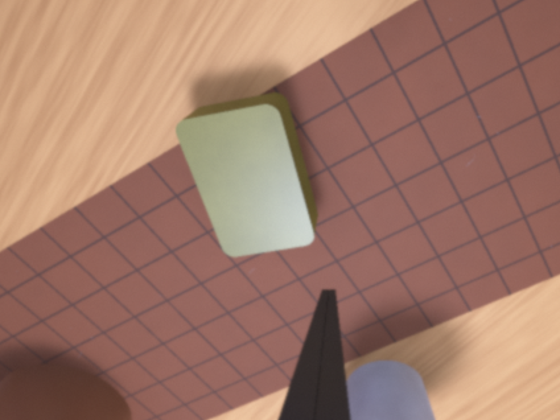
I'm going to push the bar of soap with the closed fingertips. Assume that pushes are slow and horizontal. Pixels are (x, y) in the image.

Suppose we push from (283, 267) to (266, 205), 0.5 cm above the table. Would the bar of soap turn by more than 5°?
No.

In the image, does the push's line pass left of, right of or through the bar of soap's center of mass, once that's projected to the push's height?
Through it

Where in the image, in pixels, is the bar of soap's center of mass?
(254, 177)
